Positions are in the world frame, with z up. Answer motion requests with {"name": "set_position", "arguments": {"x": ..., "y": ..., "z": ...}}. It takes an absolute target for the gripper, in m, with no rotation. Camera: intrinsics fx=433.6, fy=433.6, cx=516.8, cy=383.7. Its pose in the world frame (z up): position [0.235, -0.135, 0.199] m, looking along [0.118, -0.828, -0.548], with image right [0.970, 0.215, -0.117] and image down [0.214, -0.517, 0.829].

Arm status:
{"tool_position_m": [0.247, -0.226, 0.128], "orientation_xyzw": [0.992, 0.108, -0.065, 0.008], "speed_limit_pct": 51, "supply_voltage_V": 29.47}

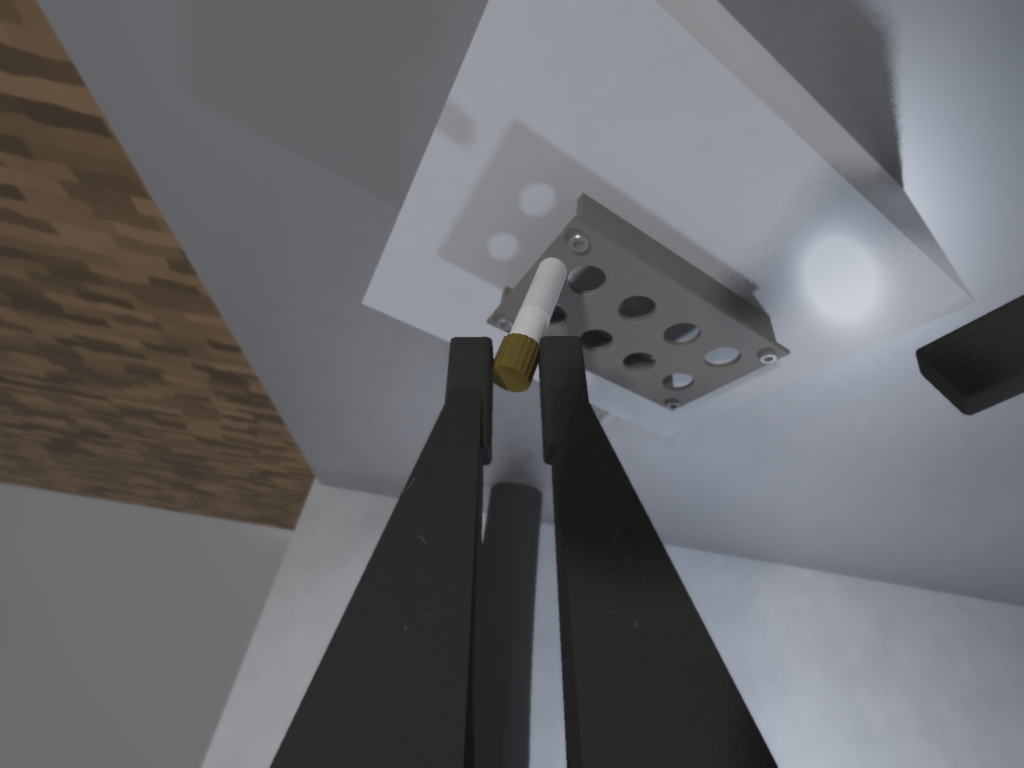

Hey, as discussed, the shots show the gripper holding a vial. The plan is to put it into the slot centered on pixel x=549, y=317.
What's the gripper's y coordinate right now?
-0.226 m
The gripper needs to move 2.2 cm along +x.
{"name": "set_position", "arguments": {"x": 0.269, "y": -0.226, "z": 0.128}}
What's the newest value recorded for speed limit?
51%
